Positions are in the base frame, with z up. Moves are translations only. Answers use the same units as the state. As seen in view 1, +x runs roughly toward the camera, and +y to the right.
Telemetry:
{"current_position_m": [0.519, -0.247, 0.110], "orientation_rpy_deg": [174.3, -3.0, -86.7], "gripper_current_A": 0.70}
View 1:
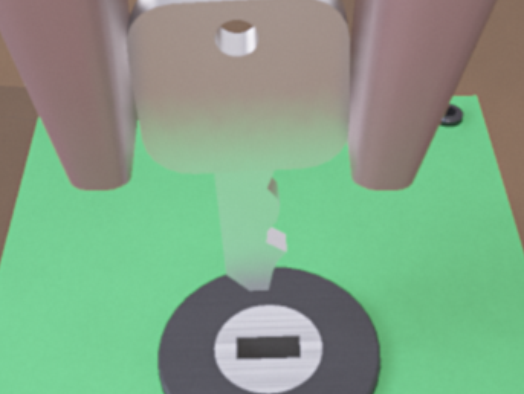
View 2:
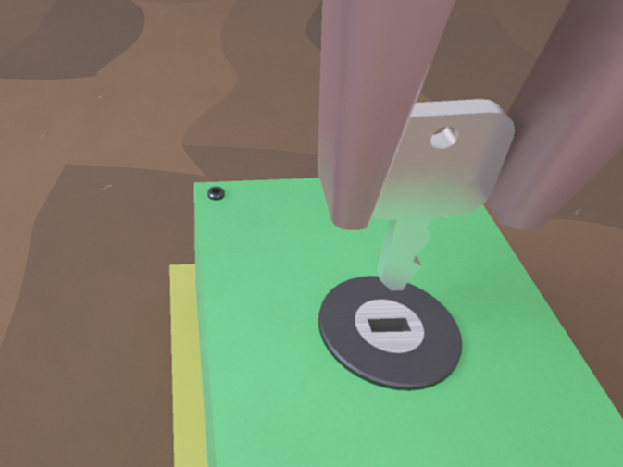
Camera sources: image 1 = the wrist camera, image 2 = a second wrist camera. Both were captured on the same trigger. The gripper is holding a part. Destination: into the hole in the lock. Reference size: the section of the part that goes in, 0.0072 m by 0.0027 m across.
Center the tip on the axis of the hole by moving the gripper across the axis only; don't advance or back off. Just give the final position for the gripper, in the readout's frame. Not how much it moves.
[0.520, -0.246, 0.110]
